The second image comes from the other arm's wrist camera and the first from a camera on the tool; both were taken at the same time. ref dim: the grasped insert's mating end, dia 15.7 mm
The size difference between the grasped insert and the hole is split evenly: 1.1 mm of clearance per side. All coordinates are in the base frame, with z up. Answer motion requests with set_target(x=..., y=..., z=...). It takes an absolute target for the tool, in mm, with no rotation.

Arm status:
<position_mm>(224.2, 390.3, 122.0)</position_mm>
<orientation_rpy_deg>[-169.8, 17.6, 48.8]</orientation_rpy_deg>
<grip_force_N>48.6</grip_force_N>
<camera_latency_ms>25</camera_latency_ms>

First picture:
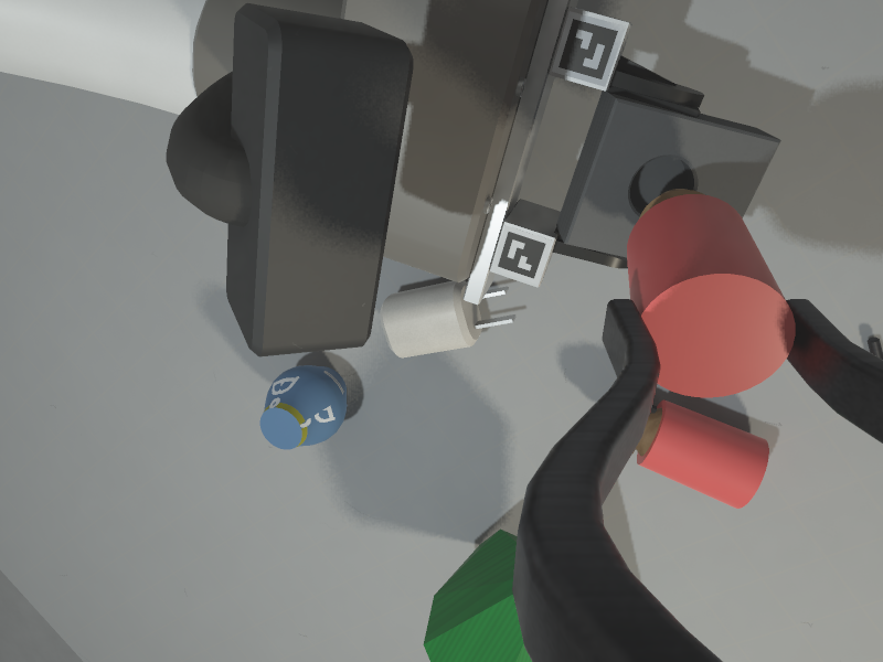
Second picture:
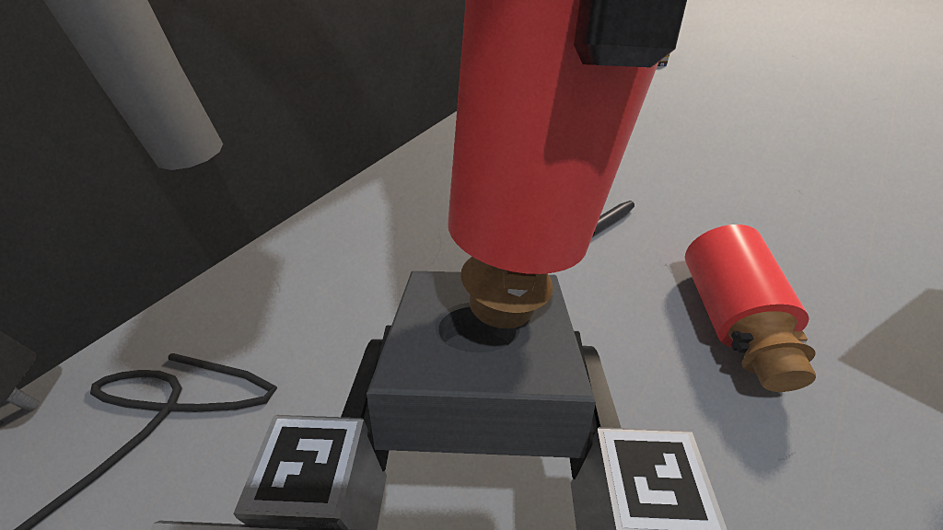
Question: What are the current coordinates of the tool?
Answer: (224.2, 390.3, 122.0)
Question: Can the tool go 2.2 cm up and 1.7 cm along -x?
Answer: set_target(x=207.2, y=390.3, z=144.0)
